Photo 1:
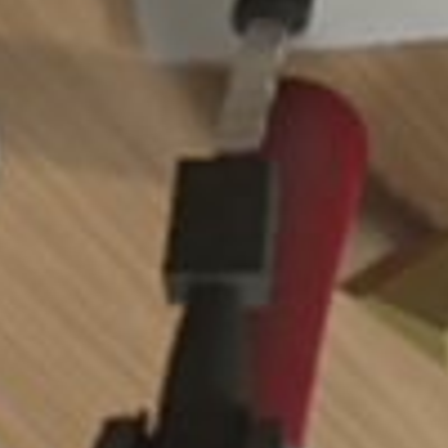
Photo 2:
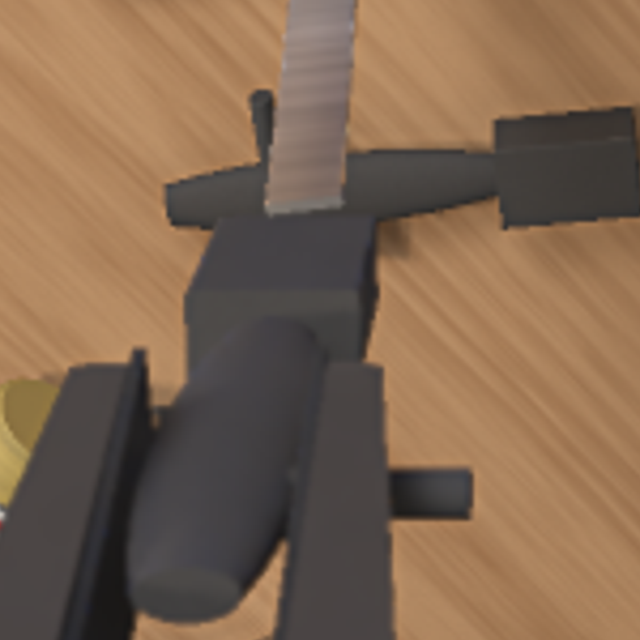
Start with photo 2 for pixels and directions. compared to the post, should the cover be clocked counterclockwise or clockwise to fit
counterclockwise

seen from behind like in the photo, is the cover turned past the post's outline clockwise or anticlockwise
clockwise

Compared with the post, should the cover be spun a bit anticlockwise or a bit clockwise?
anticlockwise

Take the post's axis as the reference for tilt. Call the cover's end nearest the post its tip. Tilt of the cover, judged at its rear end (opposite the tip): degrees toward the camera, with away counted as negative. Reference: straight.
20°

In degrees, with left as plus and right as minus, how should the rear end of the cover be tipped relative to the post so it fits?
-4°

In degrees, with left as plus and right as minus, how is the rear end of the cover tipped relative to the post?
+4°

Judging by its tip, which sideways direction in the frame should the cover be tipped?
Left
